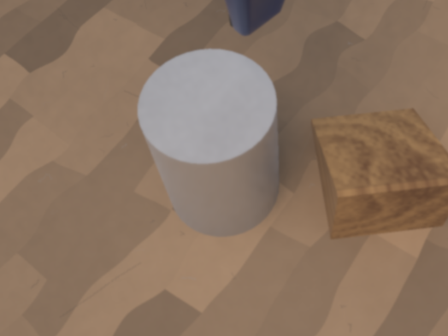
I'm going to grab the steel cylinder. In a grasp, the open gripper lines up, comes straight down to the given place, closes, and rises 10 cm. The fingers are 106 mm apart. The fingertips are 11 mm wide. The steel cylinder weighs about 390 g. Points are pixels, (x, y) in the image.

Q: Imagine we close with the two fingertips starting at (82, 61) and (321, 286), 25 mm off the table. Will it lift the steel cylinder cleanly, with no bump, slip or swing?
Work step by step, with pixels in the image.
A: Way in: clear.
The fingers overlap it by 24 mm from their tips.
Width at the pads: 34 mm
Once gripped, the pads press on it about 10° from head-on.
Weight: about 390 g
Center of mass: (217, 149), 9 mm horizontally from the middle of where it's gripped
The pads can hold that.
Answer: Yes.
